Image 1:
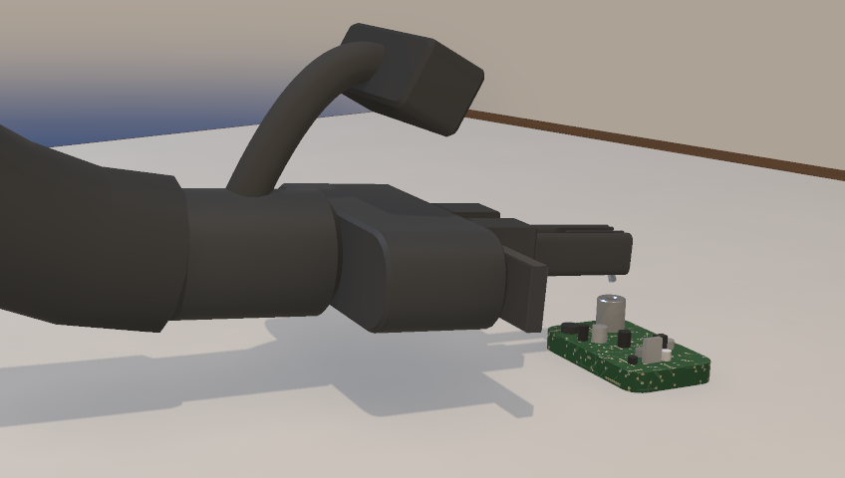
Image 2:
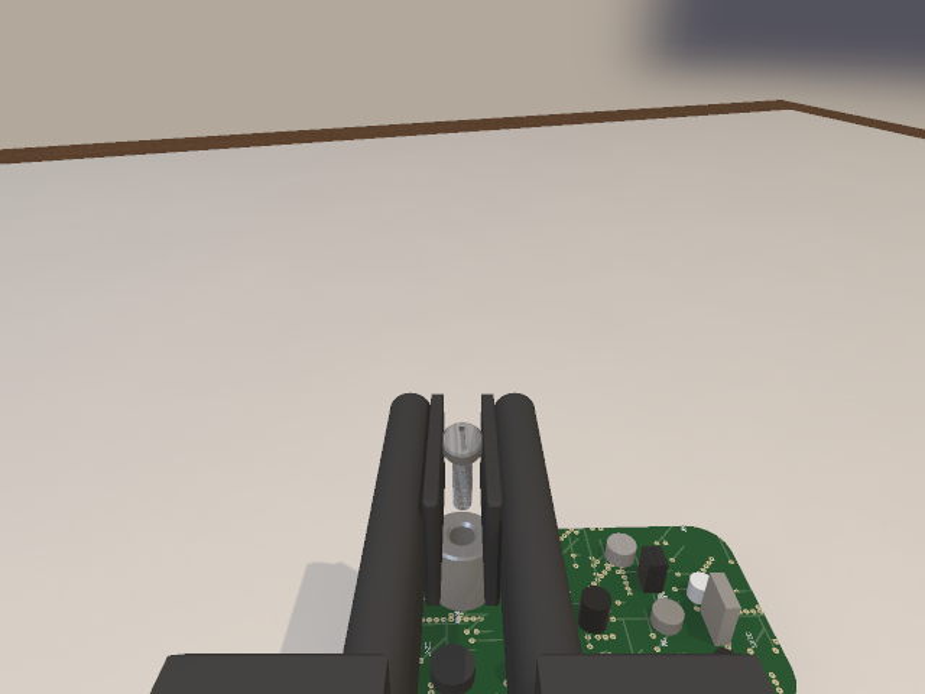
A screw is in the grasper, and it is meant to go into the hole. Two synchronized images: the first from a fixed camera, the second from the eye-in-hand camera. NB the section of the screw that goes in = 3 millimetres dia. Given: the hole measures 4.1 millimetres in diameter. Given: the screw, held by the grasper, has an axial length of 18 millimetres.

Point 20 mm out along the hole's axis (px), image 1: (614, 245)

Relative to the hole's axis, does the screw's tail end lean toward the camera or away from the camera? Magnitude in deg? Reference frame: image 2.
18 deg toward

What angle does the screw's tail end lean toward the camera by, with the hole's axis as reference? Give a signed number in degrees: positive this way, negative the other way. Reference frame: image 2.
18
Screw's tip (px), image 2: (462, 502)
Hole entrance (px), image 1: (611, 297)
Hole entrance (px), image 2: (462, 533)
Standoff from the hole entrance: 6.6 mm
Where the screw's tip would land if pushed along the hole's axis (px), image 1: (611, 297)
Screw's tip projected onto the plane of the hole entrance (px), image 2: (462, 533)
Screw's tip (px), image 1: (612, 280)

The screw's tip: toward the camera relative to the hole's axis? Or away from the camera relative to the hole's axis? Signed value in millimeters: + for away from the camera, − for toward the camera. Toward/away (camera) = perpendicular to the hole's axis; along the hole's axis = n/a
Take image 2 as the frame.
0.0
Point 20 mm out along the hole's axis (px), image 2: (462, 433)

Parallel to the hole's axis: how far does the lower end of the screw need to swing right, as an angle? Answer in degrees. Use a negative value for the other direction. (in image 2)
0
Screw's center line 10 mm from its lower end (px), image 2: (462, 468)

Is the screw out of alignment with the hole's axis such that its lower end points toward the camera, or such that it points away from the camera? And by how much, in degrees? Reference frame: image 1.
10 deg away
